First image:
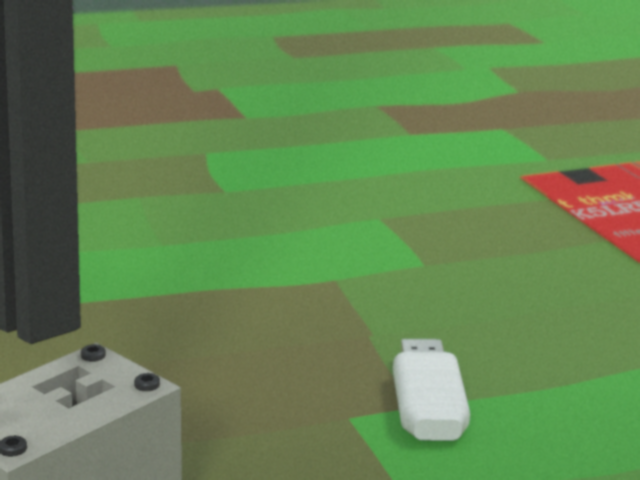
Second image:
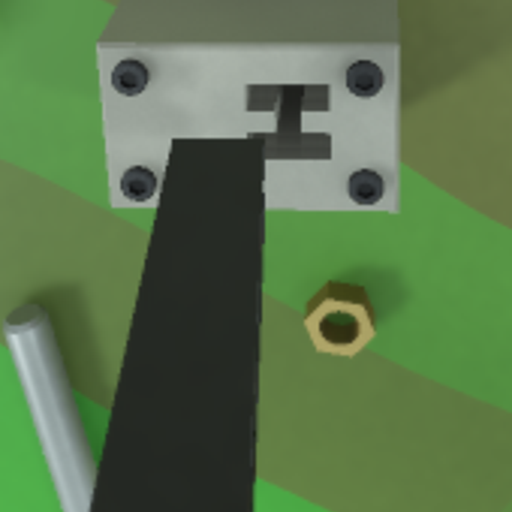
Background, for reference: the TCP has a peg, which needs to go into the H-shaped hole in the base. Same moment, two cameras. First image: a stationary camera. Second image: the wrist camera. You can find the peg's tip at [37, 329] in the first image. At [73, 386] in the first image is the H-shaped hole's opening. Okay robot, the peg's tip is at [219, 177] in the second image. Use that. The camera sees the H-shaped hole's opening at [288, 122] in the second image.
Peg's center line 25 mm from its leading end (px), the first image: [34, 223]
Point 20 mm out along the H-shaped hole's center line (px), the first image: [69, 310]
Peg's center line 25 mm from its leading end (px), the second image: [208, 264]
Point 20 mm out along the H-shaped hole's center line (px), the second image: [277, 185]
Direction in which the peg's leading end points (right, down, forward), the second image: [0.00, -0.26, 0.97]
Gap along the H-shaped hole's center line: 0.018 m
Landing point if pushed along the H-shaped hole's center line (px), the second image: [234, 120]
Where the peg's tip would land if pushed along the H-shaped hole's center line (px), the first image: [42, 400]
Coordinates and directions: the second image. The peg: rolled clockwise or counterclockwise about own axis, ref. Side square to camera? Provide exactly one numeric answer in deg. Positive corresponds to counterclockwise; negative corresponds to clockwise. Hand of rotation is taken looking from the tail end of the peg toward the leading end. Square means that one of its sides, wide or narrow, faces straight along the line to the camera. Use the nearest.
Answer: 7
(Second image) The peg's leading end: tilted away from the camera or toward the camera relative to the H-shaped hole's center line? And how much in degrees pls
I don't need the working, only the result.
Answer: Away, 5°
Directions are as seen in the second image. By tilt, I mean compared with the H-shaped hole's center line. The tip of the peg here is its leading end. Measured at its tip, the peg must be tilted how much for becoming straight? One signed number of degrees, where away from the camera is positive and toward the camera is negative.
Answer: -5°
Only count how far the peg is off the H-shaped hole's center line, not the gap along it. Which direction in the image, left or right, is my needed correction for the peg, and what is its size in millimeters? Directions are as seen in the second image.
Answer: Right, 9 mm
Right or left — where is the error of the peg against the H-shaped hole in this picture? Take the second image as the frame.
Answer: Left
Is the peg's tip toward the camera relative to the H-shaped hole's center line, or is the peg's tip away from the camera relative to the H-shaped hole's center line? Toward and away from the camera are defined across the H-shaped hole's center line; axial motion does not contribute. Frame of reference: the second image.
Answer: Away
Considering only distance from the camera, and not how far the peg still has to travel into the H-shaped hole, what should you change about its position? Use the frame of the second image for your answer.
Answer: Move it closer to the camera
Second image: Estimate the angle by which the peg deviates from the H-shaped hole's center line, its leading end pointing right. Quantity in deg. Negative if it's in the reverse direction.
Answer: -4
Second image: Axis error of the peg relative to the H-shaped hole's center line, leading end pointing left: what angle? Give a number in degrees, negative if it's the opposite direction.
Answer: 4
